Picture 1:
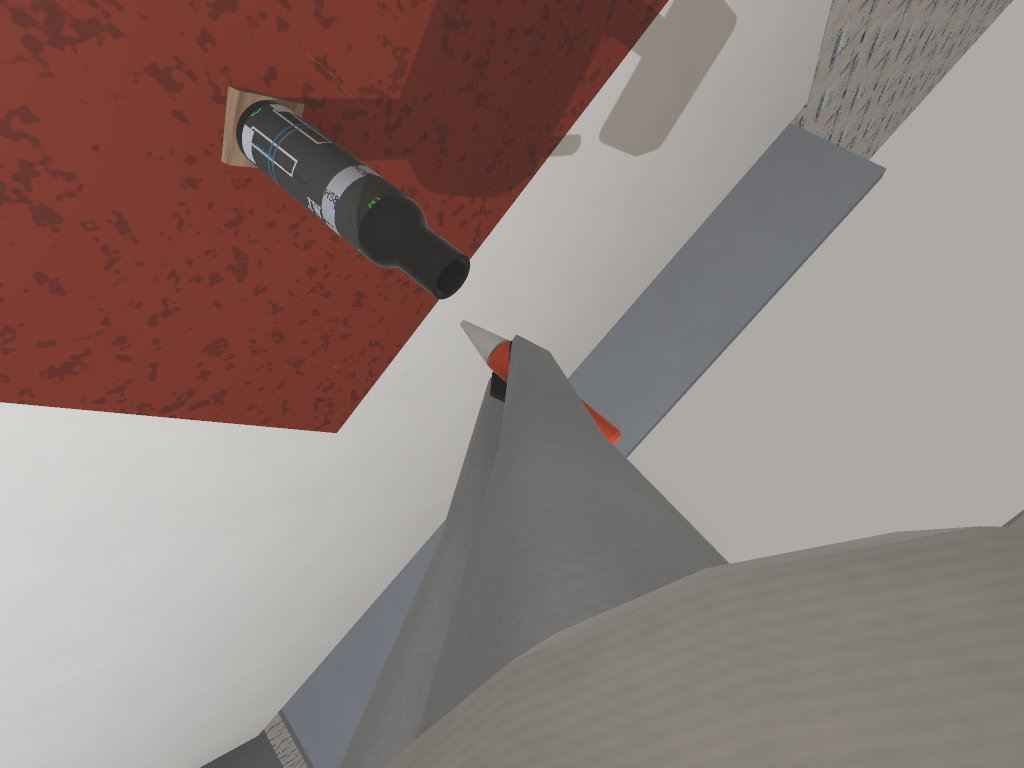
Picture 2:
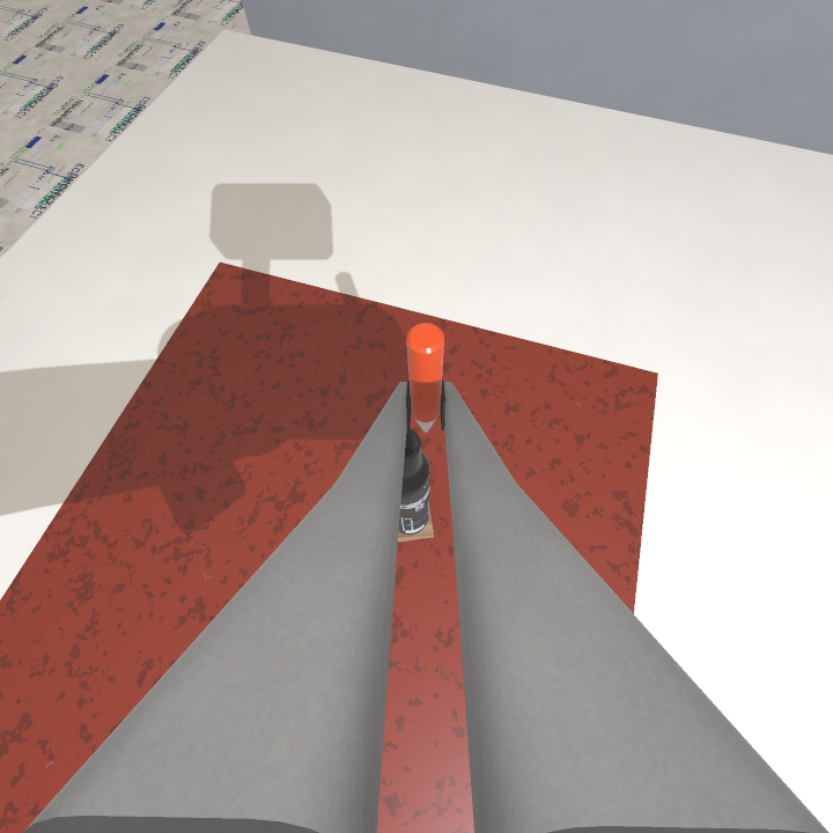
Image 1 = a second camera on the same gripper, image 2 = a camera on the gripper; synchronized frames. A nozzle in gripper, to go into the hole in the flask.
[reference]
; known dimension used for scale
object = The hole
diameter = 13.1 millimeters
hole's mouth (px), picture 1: (451, 277)
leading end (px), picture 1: (462, 322)
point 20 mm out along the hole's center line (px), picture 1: (497, 312)
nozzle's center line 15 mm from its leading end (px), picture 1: (494, 350)
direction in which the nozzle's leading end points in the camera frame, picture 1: [-0.70, -0.61, 0.36]
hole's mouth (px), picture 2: (401, 443)
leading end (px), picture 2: (425, 430)
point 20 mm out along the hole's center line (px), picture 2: (399, 420)
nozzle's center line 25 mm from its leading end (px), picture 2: (425, 399)
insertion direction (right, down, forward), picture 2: [0.02, 0.49, 0.87]
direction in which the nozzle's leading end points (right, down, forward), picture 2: [0.02, 0.46, 0.89]
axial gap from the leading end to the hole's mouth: 10.4 mm
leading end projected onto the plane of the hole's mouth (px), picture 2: (425, 441)
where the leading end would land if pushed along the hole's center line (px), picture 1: (440, 304)

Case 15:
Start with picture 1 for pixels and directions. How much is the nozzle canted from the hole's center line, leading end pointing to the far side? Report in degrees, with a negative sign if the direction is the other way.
2.5

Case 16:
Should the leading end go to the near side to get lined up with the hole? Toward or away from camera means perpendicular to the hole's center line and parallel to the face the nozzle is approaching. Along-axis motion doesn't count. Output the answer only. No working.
yes

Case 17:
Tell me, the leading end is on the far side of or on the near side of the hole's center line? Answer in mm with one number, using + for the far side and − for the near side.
4.6

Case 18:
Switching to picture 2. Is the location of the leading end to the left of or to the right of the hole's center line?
right

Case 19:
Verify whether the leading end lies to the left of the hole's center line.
no
